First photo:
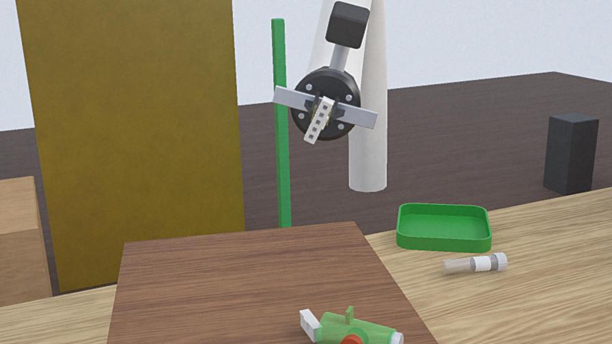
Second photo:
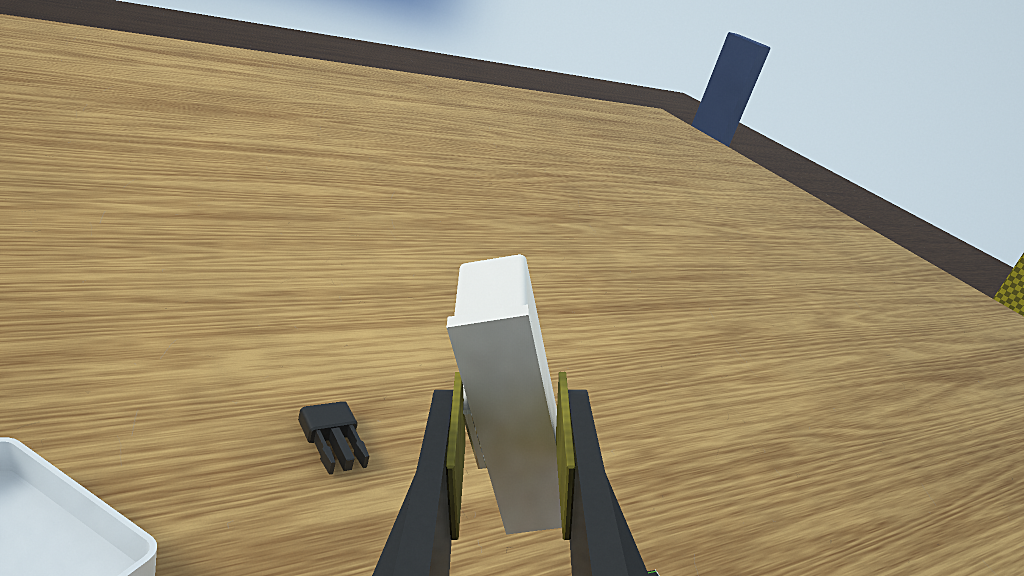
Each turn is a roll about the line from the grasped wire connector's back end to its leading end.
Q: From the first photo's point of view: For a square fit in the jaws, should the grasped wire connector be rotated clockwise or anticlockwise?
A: anticlockwise
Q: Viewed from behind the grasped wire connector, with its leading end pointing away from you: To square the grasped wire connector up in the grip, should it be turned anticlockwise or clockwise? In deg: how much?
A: 11 degrees clockwise
